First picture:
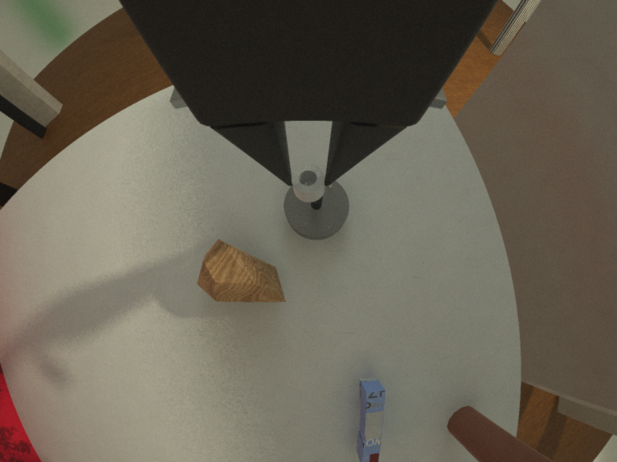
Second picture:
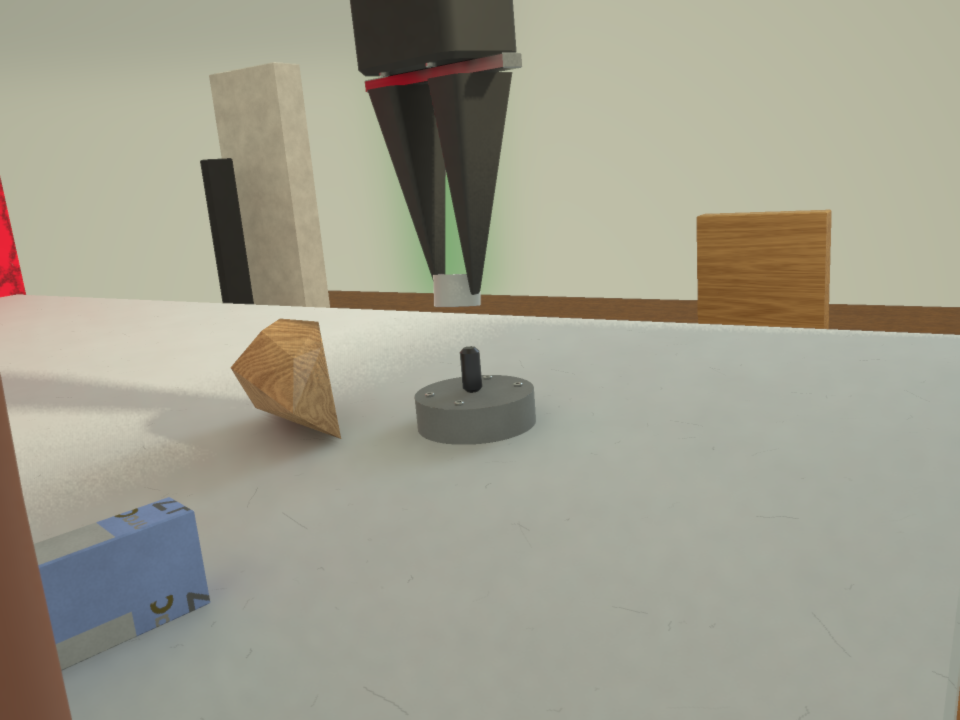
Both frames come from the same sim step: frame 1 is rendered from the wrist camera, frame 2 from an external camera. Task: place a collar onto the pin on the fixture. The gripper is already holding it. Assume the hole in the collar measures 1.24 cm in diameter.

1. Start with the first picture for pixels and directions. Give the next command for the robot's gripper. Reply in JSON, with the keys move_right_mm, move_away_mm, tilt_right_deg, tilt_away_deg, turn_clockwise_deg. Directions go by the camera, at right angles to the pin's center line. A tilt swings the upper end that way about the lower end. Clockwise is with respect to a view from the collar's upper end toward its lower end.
{"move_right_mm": 5.7, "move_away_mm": 0.5, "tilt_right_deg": 4, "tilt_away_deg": -7, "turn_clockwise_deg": 0}
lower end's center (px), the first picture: [309, 188]
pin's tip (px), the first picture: [316, 197]
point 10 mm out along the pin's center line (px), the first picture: [316, 192]
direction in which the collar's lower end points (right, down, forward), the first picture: [0.08, 0.31, 0.95]
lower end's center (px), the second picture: [457, 305]
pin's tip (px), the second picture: [469, 347]
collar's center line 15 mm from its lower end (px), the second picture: [456, 275]
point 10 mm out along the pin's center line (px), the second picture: [467, 327]
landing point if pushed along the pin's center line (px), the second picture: [461, 346]
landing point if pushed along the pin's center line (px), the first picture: [309, 197]
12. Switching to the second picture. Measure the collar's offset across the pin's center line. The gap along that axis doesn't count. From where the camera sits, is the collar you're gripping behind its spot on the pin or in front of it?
Behind
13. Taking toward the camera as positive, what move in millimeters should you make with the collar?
4 mm
